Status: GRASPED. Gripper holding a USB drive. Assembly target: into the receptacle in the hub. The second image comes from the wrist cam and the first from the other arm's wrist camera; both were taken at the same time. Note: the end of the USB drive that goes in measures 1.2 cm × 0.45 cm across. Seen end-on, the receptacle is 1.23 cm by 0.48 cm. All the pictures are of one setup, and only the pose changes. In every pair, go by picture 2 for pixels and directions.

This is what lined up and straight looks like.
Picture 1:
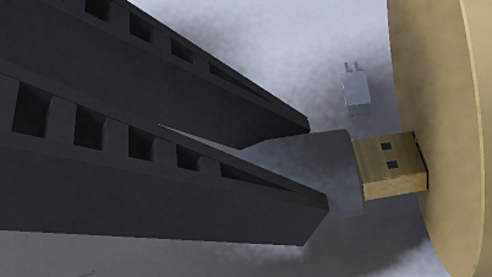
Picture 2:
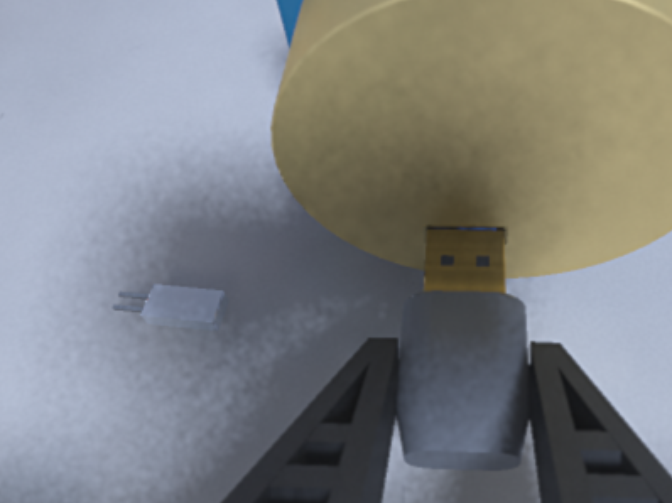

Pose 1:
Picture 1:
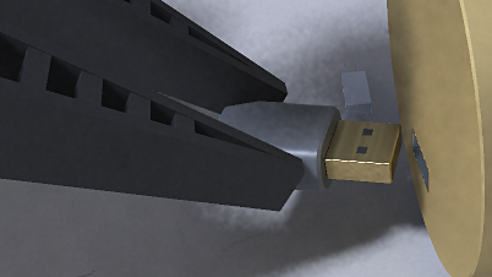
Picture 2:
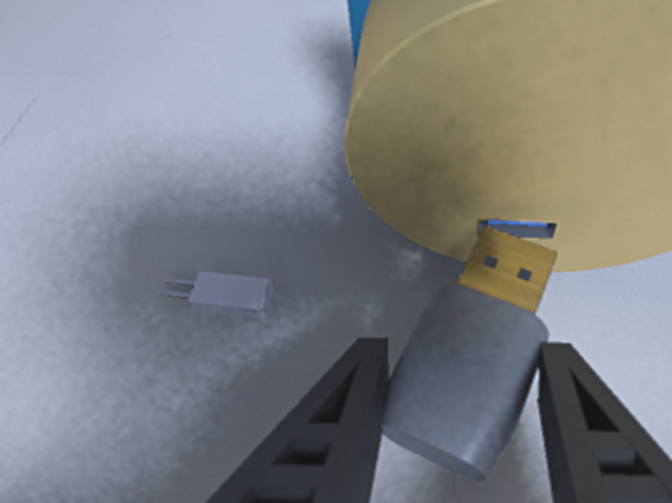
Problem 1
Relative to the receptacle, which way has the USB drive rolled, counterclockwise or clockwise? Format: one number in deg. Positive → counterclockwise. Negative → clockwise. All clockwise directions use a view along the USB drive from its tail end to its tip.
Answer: +2.4
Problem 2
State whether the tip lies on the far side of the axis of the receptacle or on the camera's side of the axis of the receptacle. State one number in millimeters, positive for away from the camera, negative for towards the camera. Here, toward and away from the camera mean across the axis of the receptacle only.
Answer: -2
